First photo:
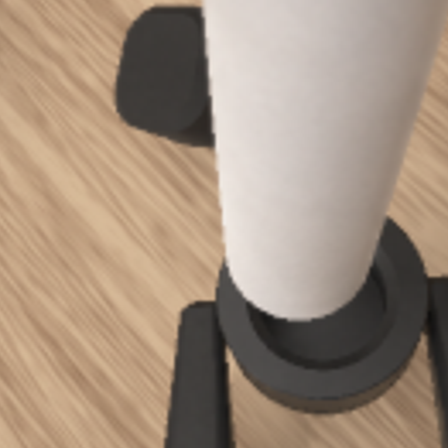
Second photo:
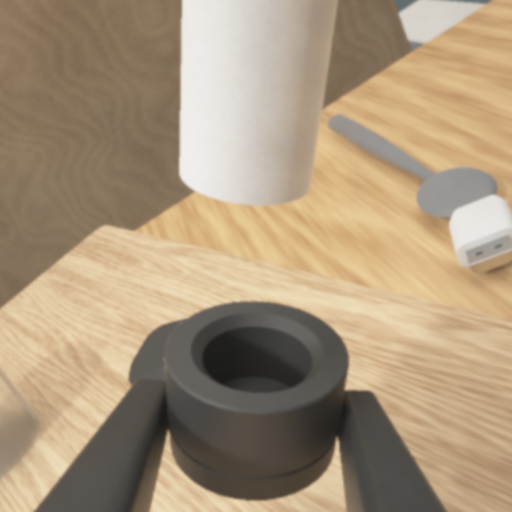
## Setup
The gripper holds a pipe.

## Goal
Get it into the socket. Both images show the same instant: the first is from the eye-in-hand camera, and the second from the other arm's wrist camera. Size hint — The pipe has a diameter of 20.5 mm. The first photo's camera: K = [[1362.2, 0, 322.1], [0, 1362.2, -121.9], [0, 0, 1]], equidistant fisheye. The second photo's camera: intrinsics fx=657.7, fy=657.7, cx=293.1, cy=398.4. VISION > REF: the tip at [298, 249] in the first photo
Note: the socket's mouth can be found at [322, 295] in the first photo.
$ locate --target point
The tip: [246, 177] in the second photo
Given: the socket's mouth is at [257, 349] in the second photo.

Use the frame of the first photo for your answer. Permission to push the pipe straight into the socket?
No. Swing the pipe's tail end 3° left, pivoting on its tip. Move the pipe 3.2 mm right. Then slide it straight in.
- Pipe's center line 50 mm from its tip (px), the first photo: [311, 131]
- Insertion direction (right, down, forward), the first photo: [0.00, 0.48, 0.88]
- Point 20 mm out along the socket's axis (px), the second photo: [262, 255]
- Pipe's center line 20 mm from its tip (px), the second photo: [257, 35]
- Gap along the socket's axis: 33.1 mm
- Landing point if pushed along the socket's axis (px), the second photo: [241, 347]
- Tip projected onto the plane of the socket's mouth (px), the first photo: [303, 294]

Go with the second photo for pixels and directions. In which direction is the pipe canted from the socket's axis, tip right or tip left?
Left

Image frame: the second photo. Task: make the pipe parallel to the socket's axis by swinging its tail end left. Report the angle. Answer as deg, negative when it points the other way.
+3
